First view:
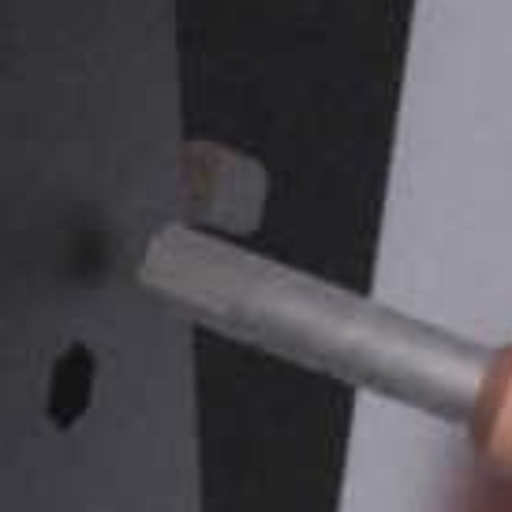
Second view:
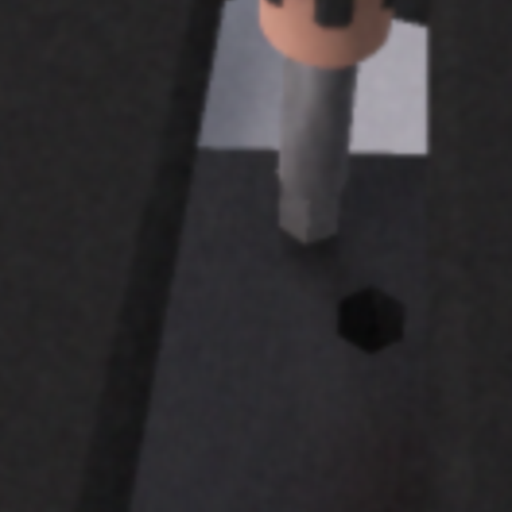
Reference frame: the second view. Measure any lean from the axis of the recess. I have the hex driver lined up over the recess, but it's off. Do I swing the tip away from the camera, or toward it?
Toward the camera.
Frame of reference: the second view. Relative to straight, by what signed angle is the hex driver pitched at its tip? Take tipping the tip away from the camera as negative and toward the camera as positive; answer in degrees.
-5°
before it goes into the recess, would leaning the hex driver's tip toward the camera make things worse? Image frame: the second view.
no
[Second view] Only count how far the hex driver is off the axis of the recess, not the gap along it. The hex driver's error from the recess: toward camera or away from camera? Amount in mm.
Away from camera, 13.9 mm.
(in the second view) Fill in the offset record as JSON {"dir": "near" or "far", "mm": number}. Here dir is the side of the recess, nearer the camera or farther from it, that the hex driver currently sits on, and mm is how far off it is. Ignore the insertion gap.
{"dir": "far", "mm": 13.9}
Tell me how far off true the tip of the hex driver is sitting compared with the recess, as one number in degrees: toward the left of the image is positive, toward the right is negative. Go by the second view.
8°
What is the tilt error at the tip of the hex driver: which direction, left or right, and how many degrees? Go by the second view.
Left, 8°
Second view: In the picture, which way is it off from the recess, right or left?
left
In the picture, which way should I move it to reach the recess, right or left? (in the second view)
right
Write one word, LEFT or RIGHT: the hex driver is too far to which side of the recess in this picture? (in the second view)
LEFT
